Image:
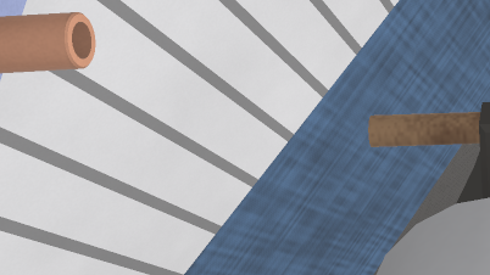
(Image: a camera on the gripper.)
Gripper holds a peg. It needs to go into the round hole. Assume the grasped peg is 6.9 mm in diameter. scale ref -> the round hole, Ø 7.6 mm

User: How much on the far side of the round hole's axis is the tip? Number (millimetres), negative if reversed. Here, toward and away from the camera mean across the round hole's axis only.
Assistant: 12.9
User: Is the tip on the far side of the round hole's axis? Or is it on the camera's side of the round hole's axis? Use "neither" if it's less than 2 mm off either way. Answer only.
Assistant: far side
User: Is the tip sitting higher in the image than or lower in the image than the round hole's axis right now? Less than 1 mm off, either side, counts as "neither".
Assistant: lower
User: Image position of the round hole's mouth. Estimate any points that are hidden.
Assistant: (82, 40)
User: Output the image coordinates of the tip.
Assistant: (371, 131)
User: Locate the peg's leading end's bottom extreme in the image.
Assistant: (371, 147)
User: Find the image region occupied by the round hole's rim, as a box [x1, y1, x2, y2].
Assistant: [71, 21, 91, 58]
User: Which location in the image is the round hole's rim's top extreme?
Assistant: (81, 21)
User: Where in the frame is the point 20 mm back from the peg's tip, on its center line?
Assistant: (464, 128)
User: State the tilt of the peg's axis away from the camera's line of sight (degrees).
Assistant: 79 degrees
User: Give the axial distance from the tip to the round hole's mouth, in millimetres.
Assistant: 54.7 mm
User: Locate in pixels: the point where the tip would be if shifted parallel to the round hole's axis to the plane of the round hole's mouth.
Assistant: (118, 145)
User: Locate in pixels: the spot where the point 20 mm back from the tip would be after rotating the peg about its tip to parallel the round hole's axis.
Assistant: (463, 126)
